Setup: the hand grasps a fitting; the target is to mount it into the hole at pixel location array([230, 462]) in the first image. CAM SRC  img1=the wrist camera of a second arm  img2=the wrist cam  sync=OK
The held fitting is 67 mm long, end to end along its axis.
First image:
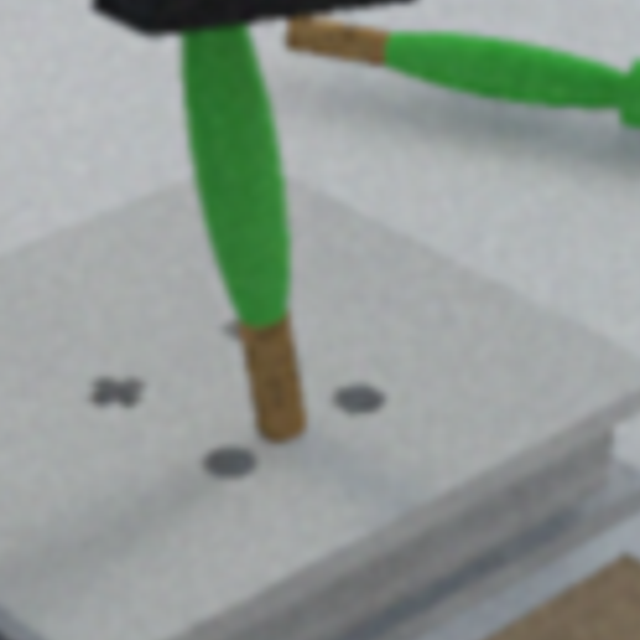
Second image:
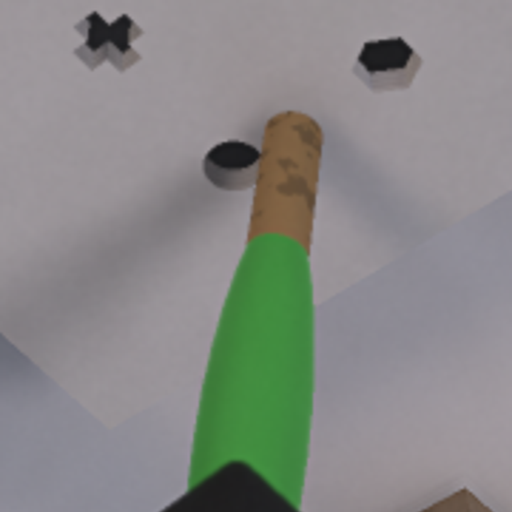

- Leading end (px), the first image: [282, 427]
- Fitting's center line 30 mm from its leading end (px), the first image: [220, 66]
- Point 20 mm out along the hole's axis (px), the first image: [229, 208]
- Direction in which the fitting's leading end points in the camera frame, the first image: [0.14, 0.66, 0.73]
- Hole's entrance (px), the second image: [233, 166]
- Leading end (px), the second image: [293, 132]
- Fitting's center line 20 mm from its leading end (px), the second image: [258, 386]
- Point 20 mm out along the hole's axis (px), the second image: [241, 392]
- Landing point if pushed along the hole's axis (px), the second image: [293, 125]
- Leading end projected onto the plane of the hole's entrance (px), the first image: [282, 435]
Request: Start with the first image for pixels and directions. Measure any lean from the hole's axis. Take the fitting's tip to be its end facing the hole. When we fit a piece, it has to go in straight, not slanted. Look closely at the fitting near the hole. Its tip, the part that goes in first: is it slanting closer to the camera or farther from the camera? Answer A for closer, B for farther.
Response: B
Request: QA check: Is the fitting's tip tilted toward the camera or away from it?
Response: The tip is tilted 7.6° away from the camera.
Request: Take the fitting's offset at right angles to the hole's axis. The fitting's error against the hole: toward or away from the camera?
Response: Away
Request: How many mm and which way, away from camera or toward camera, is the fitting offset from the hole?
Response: 3 mm away from the camera.
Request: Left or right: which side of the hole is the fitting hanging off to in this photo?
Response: right
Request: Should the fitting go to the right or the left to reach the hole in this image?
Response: The left
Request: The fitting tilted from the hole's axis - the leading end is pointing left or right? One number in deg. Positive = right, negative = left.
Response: 8.1
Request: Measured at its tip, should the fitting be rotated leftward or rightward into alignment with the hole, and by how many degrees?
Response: Leftward, 8.1°
